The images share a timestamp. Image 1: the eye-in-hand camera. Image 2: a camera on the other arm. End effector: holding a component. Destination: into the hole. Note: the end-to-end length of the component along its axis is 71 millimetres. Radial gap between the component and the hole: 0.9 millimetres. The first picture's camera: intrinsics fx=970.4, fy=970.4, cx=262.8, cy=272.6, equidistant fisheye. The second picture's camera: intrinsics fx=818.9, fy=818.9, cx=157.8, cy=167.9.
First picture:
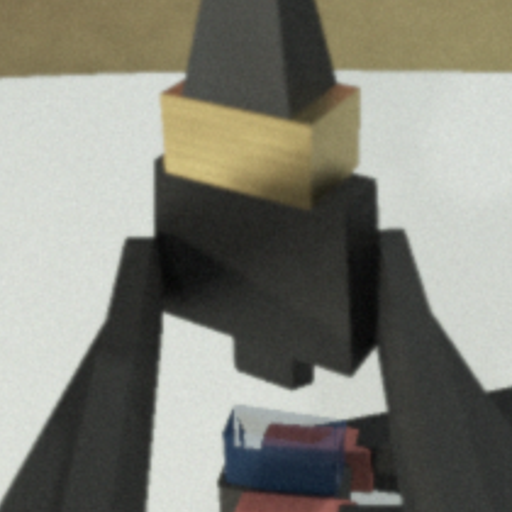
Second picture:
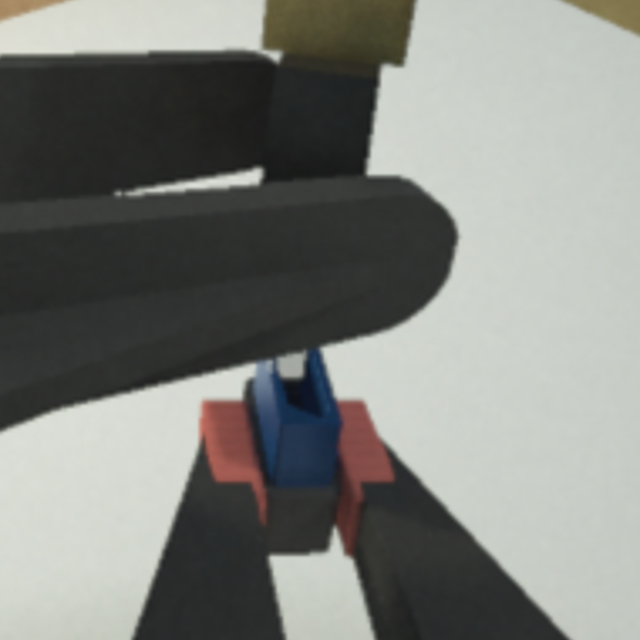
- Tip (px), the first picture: [268, 375]
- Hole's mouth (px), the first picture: [284, 427]
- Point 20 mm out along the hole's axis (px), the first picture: [282, 336]
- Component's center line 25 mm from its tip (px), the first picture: [264, 247]
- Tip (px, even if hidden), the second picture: [301, 293]
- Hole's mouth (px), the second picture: [298, 371]
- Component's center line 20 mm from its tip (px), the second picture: [319, 165]
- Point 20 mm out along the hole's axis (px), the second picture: [315, 254]
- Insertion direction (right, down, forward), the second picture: [-0.03, 0.88, 0.48]
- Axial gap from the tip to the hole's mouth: 12 mm
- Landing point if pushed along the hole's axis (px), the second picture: [292, 359]
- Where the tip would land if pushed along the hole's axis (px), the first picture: [270, 427]

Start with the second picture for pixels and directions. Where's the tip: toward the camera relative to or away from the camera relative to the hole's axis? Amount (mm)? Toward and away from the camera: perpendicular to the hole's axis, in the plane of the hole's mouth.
2 mm away

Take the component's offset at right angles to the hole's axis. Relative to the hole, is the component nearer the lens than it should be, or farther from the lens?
Farther

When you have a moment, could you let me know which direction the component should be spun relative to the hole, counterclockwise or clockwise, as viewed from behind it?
Counterclockwise

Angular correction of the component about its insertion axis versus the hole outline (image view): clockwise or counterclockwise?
counterclockwise

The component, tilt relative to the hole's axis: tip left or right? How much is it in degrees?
0°

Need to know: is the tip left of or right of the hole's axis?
Left

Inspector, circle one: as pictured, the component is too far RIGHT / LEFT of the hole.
Left

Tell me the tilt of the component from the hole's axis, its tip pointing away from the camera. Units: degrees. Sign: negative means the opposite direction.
0
